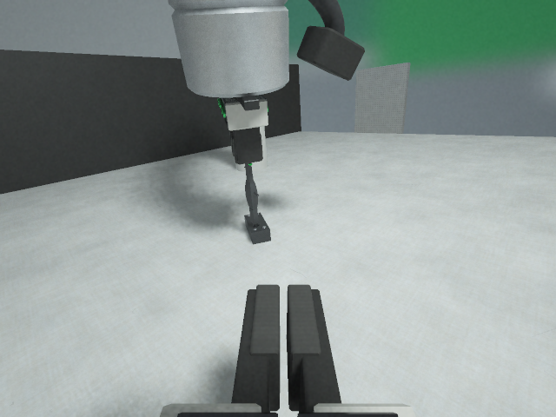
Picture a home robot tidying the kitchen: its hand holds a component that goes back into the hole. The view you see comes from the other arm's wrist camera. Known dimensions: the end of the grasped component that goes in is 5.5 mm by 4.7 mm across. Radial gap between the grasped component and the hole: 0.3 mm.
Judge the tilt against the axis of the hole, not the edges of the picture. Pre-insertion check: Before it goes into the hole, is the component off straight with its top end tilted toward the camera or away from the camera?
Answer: Its top end is tilted 15° toward the camera.

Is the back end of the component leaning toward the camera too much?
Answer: Yes
